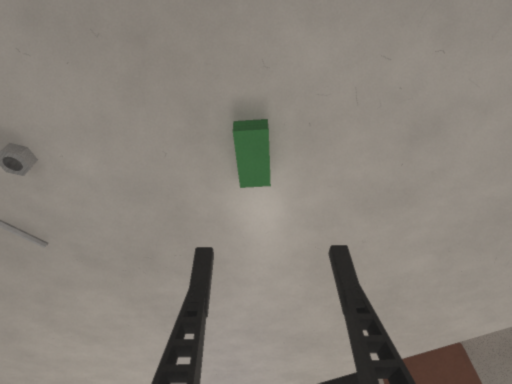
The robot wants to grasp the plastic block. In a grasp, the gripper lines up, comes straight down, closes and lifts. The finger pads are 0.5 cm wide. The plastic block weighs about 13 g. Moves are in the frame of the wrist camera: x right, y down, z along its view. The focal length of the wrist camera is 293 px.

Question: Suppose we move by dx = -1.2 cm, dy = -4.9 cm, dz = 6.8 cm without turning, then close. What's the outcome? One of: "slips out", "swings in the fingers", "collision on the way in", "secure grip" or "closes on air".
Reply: secure grip

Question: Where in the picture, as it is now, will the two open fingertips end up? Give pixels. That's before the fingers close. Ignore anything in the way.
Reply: (210, 166) and (289, 165)
